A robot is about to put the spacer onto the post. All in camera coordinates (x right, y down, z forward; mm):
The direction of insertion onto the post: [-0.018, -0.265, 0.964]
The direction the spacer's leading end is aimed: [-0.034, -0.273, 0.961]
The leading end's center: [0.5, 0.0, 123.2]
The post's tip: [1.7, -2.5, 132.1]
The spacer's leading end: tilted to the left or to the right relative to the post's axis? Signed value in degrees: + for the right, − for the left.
-1

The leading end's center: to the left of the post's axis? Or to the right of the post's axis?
Left

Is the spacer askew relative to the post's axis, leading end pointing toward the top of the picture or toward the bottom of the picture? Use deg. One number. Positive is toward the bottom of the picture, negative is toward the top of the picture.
0
